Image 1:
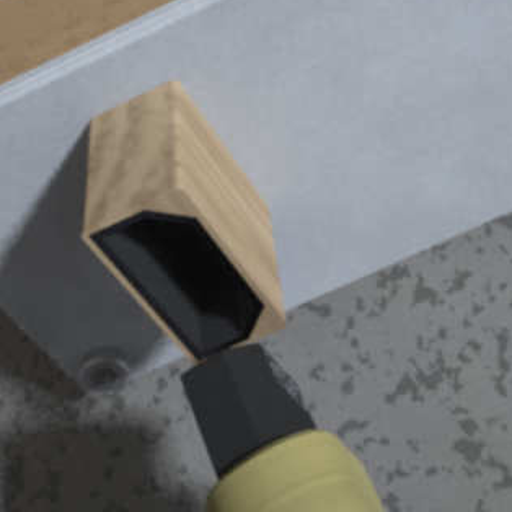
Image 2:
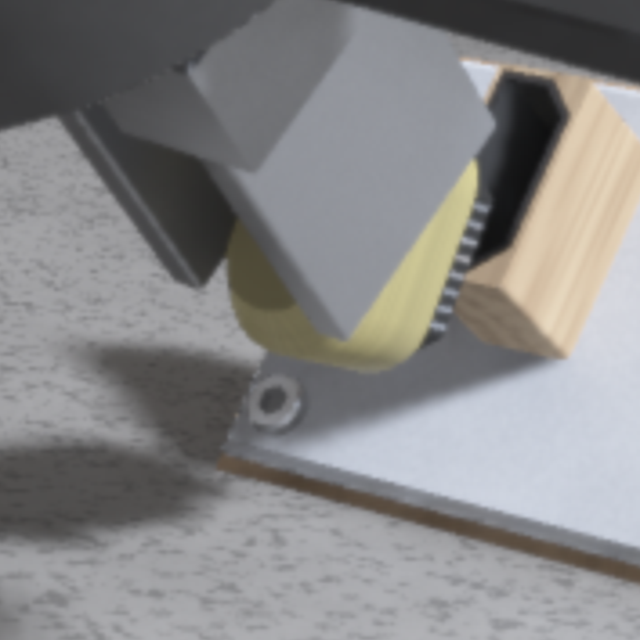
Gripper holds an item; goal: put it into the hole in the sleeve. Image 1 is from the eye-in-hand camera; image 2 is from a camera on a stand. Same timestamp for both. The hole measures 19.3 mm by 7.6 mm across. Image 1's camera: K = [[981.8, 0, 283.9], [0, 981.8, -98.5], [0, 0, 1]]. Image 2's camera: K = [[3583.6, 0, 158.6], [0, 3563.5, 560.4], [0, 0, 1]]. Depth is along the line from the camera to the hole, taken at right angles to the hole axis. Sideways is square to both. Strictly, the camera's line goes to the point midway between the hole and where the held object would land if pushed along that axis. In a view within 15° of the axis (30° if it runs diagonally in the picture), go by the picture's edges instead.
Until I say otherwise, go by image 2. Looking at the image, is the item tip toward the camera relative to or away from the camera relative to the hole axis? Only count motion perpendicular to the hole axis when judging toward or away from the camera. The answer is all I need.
toward

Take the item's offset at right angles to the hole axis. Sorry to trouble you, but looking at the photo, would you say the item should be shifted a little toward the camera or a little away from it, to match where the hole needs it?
away

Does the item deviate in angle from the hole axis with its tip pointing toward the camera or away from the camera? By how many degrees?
away, 19°

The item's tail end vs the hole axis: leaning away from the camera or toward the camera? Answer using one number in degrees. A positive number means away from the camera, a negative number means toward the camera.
-19

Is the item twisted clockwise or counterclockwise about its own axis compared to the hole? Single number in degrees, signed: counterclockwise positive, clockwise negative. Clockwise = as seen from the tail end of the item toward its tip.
-5
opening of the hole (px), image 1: (188,282)
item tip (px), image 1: (245,382)
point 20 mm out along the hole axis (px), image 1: (199,490)
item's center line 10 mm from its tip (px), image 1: (288,485)
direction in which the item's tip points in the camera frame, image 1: [-0.42, -0.60, 0.68]
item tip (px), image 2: (434,257)
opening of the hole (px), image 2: (499,173)
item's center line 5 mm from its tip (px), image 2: (412,250)
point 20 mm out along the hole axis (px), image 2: (405,67)
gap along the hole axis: 4.1 mm
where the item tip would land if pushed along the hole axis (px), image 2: (453,277)
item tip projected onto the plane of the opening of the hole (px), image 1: (241,346)
